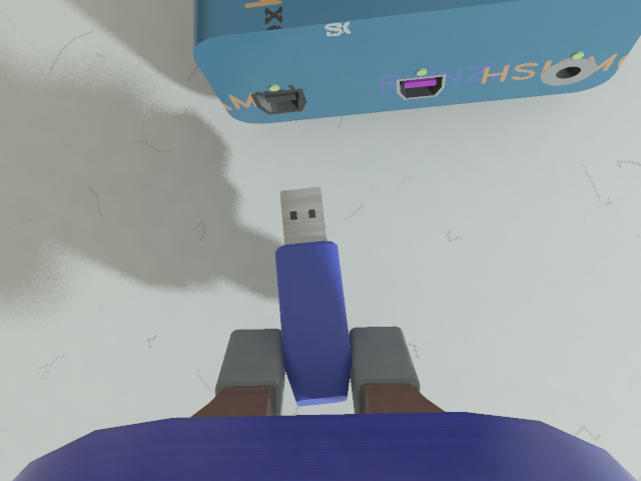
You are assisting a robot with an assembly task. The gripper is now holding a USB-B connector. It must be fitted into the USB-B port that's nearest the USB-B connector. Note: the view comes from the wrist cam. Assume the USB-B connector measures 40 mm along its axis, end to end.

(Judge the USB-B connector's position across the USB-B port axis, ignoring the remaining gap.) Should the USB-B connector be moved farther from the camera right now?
Yes

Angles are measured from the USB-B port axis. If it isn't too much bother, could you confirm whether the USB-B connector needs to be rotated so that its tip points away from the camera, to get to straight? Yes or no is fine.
No

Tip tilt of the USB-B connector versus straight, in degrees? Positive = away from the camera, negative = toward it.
+9°

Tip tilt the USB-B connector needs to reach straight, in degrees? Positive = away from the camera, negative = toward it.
-9°

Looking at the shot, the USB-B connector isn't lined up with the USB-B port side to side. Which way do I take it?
Left

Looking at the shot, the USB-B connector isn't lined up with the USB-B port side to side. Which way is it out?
Right

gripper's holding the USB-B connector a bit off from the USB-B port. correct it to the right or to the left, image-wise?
to the left

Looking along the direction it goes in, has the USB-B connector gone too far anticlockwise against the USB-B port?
No

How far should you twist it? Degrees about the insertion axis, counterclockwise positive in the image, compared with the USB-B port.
+8

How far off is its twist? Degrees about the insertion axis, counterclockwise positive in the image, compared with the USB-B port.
-8

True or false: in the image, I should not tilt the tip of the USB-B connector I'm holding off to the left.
True

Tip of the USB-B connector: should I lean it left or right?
Right.
